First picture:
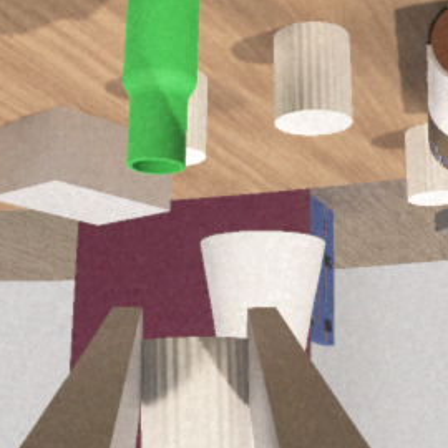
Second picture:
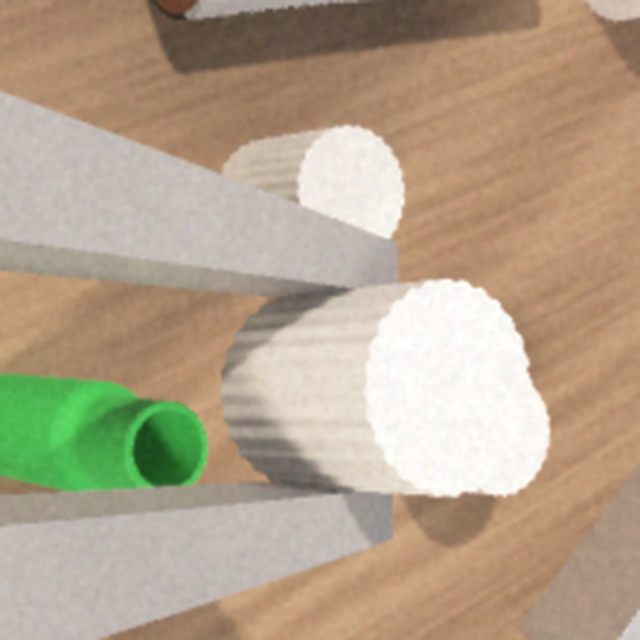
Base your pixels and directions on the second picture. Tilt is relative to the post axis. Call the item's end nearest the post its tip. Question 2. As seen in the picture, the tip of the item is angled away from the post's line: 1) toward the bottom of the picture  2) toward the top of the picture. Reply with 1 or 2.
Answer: 1
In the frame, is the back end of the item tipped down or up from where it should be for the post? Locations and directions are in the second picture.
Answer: up
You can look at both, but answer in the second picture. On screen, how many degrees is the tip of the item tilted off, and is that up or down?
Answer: 3°, down
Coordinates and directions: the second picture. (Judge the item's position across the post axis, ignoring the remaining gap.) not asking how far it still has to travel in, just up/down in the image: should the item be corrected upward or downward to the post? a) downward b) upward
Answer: a
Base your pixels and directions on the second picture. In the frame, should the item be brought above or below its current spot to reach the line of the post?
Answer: Below
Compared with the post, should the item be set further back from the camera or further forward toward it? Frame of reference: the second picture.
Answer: Further back
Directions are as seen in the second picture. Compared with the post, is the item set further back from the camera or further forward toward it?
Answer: Further forward
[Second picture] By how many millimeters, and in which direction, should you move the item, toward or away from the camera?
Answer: 4.0 mm away from the camera
